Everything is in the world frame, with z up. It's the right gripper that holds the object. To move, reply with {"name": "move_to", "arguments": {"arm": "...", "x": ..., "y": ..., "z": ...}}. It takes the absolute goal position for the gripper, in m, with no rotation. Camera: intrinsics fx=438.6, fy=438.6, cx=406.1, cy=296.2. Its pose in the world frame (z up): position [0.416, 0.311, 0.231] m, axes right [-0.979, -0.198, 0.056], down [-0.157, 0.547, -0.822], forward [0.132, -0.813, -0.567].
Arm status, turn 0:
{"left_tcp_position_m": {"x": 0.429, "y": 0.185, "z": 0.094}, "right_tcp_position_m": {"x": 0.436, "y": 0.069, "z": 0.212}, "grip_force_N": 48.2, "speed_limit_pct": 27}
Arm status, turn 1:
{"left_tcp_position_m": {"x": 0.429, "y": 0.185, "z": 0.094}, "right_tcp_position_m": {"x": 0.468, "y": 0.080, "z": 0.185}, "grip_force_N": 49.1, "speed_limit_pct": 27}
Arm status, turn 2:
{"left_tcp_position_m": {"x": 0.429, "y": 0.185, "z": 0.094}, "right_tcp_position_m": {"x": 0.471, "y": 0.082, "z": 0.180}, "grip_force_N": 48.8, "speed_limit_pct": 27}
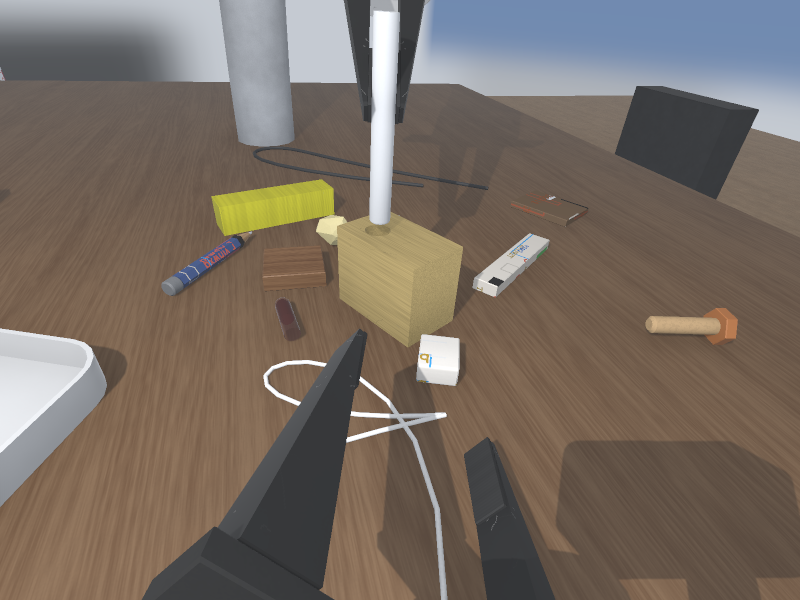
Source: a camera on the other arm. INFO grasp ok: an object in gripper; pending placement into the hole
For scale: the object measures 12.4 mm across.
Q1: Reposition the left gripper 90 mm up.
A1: {"name": "move_to", "arguments": {"arm": "left", "x": 0.429, "y": 0.185, "z": 0.184}}
